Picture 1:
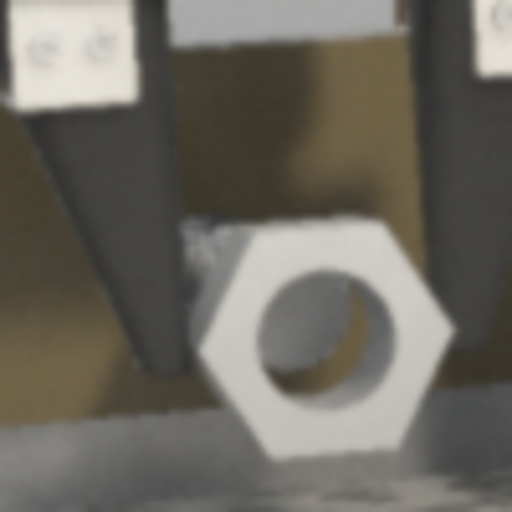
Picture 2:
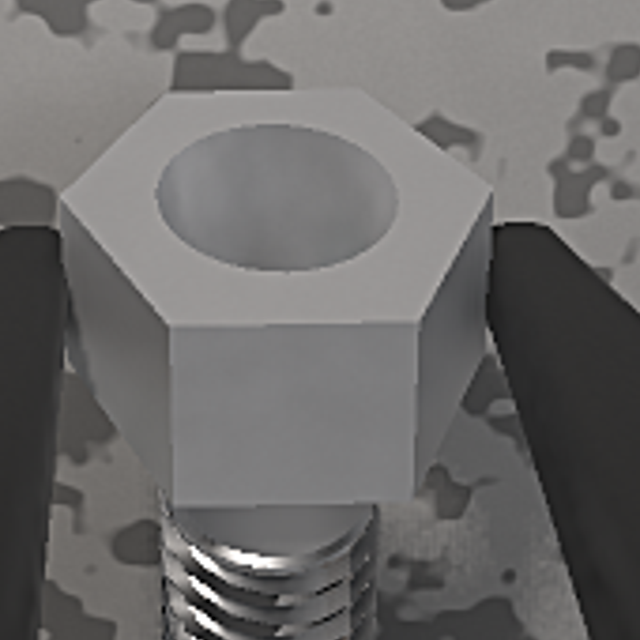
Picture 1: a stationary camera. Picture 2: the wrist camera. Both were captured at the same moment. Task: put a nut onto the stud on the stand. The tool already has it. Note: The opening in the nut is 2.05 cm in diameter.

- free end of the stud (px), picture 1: (290, 307)
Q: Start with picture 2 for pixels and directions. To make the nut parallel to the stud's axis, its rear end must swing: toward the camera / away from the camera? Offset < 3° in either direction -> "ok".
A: ok
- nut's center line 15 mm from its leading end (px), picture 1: (323, 339)
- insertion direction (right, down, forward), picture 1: [-0.11, 0.00, 0.99]
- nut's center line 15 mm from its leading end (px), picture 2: (276, 212)
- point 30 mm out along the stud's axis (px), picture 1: (334, 329)
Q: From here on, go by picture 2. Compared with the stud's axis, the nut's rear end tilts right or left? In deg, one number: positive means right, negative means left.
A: 0
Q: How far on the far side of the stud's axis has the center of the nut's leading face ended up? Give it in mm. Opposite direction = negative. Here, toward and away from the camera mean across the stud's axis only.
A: 2.2
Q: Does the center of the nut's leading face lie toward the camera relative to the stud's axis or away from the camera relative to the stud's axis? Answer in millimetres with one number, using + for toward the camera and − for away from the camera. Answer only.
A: -2.2
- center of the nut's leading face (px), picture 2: (276, 358)
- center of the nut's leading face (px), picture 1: (300, 329)
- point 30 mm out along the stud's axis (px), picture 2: (272, 175)
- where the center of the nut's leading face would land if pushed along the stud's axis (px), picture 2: (275, 451)
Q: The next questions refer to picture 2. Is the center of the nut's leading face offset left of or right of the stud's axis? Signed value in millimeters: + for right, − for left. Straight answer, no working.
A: 0.5
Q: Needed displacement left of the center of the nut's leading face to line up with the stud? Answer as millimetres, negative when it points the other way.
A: 0.5
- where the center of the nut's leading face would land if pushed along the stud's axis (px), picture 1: (286, 322)
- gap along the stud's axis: 10.1 mm
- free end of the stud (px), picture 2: (269, 470)
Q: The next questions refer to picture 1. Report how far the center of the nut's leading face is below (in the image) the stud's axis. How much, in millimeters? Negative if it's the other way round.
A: 2.2
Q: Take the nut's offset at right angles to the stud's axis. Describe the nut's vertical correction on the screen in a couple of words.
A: Move it up
